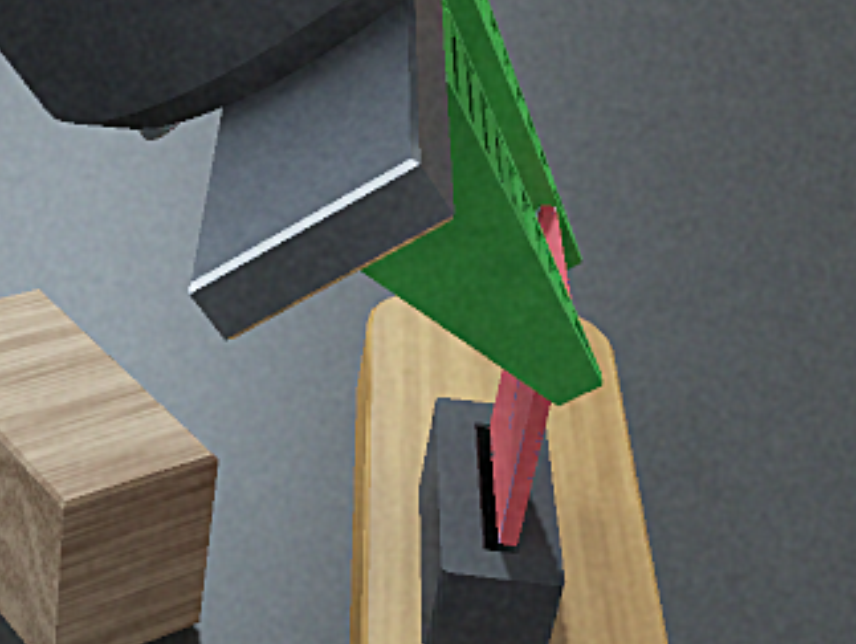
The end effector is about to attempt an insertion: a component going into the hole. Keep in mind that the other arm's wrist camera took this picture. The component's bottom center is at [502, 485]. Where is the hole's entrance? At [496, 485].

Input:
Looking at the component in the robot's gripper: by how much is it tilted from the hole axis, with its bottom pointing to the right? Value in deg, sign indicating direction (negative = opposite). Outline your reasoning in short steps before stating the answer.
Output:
Bottom at [502, 485]
30 mm back along its center line: [551, 269]
If it were straight, that would be at [550, 270]
The difference has a component of 1.1 px to the right
At about 9.05 px/mm, that's 1.1 / 9.05 = 0.1 mm
Its back end leans asin(0.1 / 30) = 0° that way
So: 0
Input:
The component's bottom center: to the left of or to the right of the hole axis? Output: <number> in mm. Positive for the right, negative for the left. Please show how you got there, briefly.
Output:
Bottom at [502, 485], hole at [496, 485]
Gap along the axis ≈ 0.2 mm
Pushed straight in, it lands at [502, 486]
Its miss has a component of 5.9 px to the right
Scale that way ≈ 8.38 px/mm
Offset = 5.9 / 8.38 = 0.7 mm
So: 0.7
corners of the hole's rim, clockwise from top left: [477, 424], [505, 427], [516, 552], [485, 548]
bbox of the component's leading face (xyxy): [489, 428, 516, 547]
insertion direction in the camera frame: [-0.10, 0.83, 0.55]
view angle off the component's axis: 55°
